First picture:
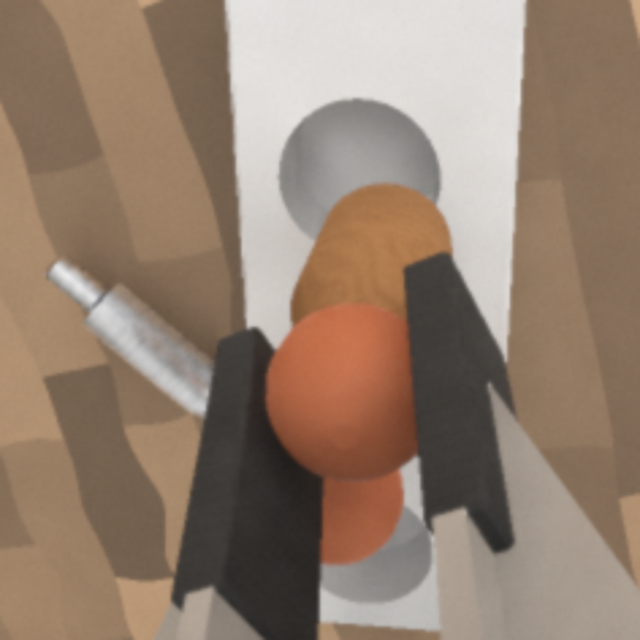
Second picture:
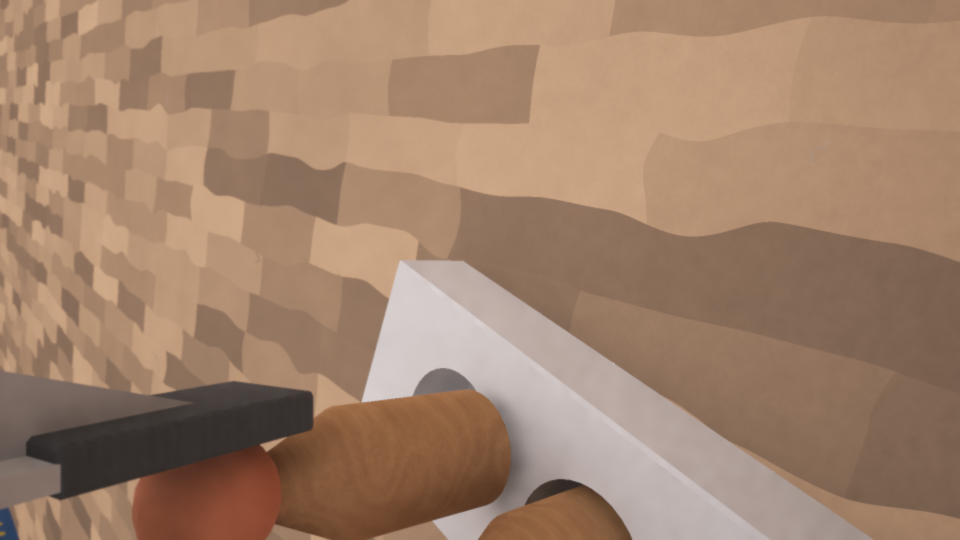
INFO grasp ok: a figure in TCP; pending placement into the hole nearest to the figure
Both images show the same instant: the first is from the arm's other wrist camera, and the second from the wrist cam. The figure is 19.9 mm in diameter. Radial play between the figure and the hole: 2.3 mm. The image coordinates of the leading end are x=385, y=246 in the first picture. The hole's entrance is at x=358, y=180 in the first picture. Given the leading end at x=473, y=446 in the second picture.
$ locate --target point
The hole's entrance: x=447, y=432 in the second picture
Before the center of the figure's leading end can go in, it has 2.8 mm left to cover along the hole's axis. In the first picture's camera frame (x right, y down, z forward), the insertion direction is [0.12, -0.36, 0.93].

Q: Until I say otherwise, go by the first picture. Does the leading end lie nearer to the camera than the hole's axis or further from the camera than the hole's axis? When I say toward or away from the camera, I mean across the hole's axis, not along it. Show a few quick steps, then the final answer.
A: The first picture: leading end at x=385, y=246, hole at x=358, y=180
The second picture: leading end at x=473, y=446, hole at x=447, y=432
Let g be the gap along the axis, d the offset away from the first picture's camera, and s the offset to the right in the first picture
s ≈ 6.9 mm
In the first picture it looks 7.7 mm out along the axis: 0.3 g + 0.95 d - 0.08 s = 7.7
In the second picture it looks -4.0 mm out along the axis: 0.78 g - 0.32 d - 0.54 s = -4.0
Solving: g = 2.8 mm, d = 7.8 mm
Final answer: Further

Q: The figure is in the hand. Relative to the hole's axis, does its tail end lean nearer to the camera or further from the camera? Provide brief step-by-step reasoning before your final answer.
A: Leading end at x=385, y=246
50 mm back along its center line: x=349, y=414
If it were straight, that would be at x=342, y=427
The difference has a component of 14.5 px nearer to the camera
At about 8.86 px/mm, that's 14.5 / 8.86 = 1.6 mm
Its tail end leans asin(1.6 / 50) = 2° that way, so its leading end points further from the camera
Final answer: Nearer

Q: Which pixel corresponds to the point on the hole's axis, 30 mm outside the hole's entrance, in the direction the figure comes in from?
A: x=330, y=251

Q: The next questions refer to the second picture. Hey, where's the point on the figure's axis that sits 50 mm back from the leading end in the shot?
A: x=171, y=507

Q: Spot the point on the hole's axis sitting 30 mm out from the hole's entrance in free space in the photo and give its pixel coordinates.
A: x=302, y=464

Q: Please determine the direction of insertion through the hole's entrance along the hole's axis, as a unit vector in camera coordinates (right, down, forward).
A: [0.73, 0.00, 0.68]

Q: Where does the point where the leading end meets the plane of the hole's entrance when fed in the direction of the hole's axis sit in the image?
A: x=484, y=443

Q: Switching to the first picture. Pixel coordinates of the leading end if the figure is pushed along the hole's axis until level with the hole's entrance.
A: x=387, y=240

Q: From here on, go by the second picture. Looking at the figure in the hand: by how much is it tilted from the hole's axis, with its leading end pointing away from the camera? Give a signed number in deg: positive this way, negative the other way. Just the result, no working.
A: -1
